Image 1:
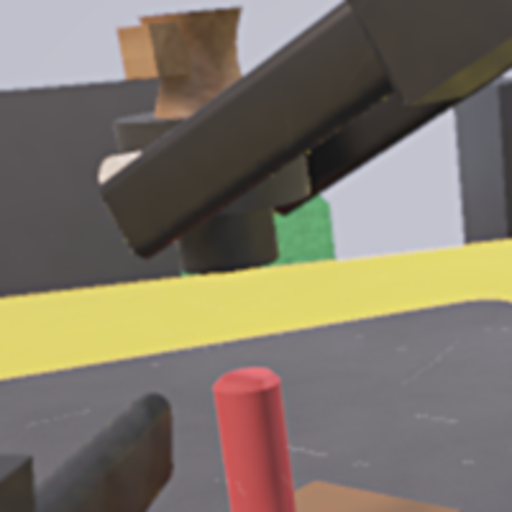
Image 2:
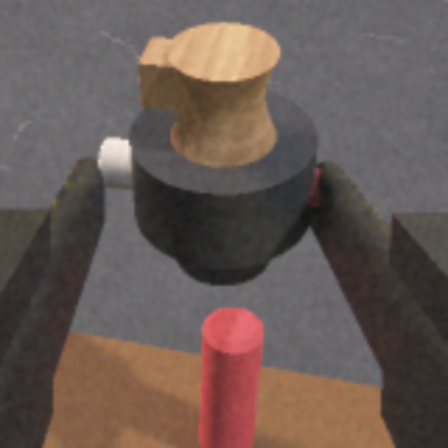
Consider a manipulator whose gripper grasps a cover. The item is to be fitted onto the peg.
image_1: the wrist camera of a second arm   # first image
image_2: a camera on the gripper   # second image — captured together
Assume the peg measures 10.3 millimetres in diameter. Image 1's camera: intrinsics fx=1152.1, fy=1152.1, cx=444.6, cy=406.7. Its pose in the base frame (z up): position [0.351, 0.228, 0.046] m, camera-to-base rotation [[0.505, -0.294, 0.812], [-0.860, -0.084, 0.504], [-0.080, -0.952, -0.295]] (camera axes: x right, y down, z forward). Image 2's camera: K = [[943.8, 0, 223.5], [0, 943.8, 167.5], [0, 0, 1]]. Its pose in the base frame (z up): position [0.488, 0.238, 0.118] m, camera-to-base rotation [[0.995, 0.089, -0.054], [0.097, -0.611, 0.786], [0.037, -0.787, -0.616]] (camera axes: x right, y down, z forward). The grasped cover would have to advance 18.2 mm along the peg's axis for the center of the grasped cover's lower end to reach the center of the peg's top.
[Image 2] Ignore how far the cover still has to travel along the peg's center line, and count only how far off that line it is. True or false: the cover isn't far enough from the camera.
True

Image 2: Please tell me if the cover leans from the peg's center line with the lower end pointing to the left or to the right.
right

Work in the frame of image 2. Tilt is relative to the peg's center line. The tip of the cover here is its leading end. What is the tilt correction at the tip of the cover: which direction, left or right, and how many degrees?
Left, 2°

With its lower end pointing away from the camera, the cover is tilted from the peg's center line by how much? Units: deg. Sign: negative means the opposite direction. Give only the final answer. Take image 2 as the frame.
0

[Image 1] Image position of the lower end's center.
(231, 264)

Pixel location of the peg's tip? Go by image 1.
(245, 375)

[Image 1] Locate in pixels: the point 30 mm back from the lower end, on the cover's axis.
(197, 57)

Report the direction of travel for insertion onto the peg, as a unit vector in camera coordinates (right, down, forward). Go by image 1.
[0.08, 0.95, 0.30]

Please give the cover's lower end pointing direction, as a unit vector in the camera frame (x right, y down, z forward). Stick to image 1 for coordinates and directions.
[0.10, 0.94, 0.32]

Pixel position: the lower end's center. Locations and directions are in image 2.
(223, 253)

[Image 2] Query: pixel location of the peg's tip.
(233, 325)

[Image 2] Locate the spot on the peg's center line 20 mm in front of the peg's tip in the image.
(239, 236)

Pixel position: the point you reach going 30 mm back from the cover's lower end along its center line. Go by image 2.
(223, 90)

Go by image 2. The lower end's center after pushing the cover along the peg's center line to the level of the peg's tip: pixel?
(219, 332)

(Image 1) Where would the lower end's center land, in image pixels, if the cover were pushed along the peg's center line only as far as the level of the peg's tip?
(247, 380)

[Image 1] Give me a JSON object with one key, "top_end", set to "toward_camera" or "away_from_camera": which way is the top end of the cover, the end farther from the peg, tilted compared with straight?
{"top_end": "toward_camera"}

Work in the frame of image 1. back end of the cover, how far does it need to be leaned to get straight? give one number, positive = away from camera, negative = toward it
+2°
